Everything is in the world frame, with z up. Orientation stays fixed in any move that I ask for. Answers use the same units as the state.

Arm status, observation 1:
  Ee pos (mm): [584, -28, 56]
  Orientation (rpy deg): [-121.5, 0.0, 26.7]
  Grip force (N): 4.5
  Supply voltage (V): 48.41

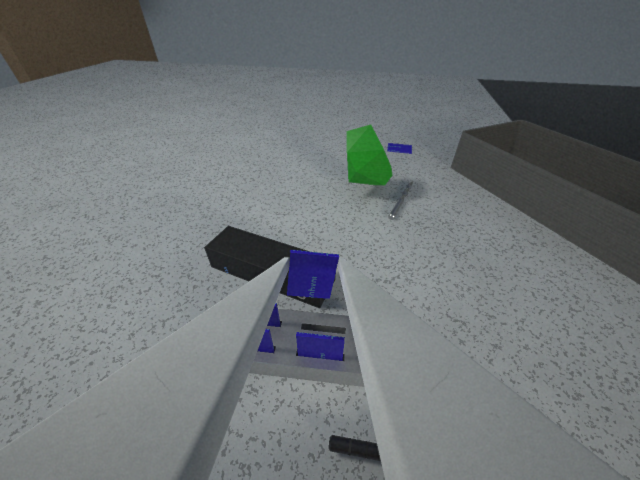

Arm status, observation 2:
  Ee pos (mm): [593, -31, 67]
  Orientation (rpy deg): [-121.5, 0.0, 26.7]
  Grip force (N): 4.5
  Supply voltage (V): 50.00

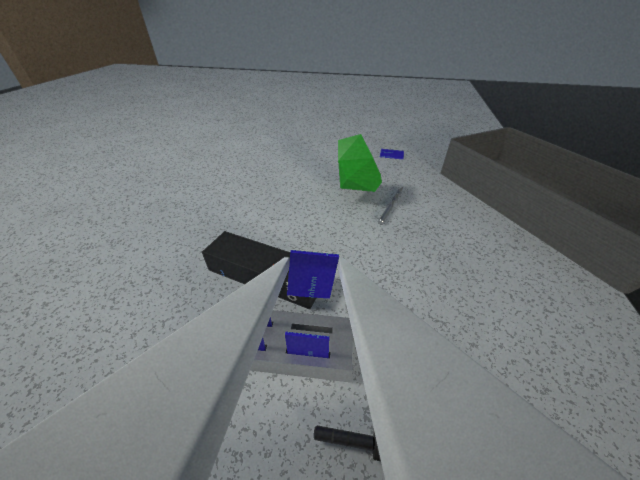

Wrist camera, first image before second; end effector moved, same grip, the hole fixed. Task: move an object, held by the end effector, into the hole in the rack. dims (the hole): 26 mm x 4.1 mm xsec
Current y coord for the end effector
-31
